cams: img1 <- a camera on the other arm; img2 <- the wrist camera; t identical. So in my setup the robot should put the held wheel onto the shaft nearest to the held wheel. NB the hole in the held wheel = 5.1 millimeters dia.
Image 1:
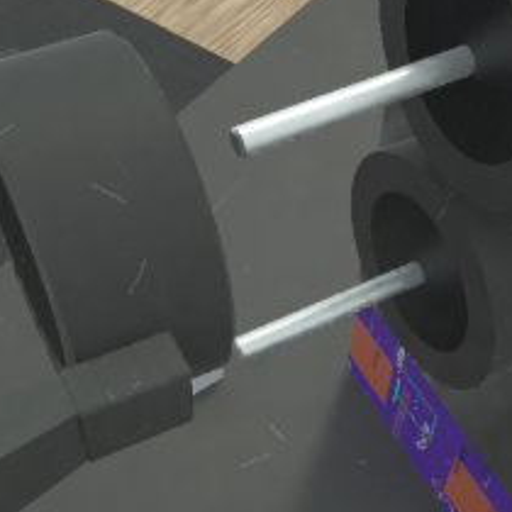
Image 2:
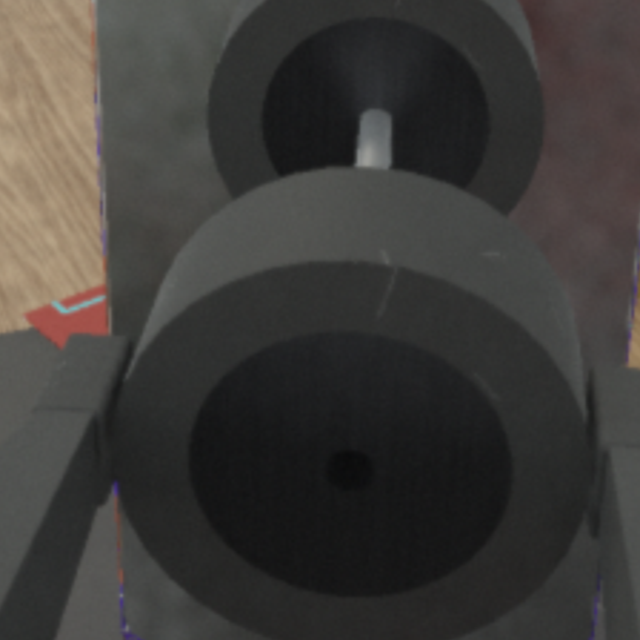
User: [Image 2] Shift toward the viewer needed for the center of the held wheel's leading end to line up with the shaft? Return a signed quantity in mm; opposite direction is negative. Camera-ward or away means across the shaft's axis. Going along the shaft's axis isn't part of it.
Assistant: 5.9

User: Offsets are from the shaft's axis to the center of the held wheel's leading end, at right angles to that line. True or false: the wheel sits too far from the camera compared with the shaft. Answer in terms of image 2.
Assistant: True

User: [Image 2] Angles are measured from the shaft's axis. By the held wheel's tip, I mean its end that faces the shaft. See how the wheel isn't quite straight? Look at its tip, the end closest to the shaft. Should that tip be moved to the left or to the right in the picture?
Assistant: Left

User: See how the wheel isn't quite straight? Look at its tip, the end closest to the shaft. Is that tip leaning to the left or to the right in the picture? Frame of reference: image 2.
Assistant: Right
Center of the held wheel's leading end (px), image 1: [163, 202]
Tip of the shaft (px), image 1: [235, 143]
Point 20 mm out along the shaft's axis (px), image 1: [100, 192]
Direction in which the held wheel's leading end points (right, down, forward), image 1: [0.89, -0.35, 0.29]
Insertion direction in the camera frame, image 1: [0.87, -0.37, 0.31]
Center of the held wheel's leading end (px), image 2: [364, 355]
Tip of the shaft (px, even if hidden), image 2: [365, 259]
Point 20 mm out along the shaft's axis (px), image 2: [359, 353]
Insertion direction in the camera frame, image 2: [0.02, -0.42, 0.91]
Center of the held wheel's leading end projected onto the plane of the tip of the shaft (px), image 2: [368, 302]
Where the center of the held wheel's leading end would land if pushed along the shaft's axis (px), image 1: [237, 175]
